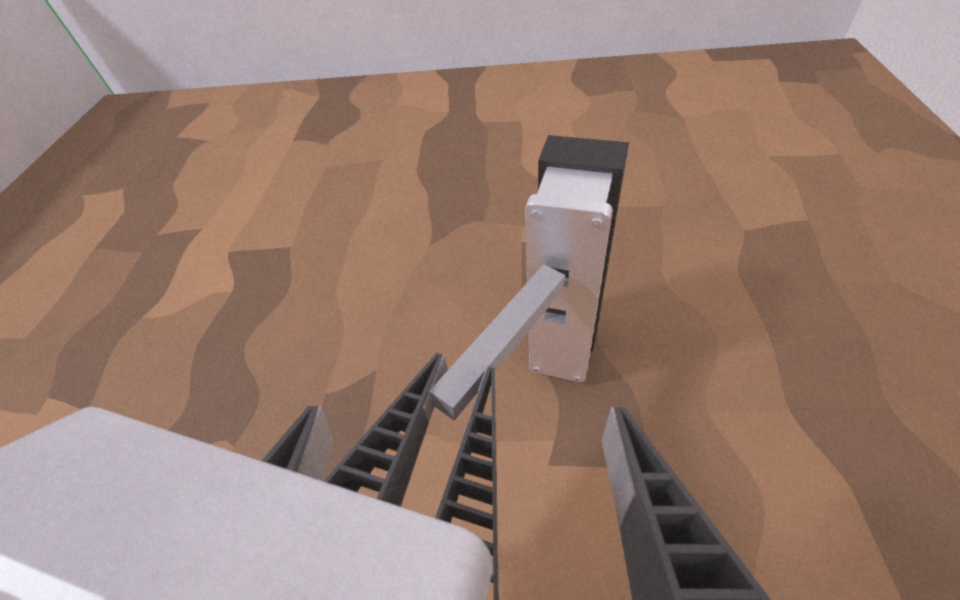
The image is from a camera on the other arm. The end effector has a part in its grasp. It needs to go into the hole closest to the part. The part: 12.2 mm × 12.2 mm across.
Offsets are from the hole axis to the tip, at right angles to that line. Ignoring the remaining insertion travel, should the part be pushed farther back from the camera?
Yes.

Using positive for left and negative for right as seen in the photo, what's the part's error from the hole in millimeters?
+1 mm

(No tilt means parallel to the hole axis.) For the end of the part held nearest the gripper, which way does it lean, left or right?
left

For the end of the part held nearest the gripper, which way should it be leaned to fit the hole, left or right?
right
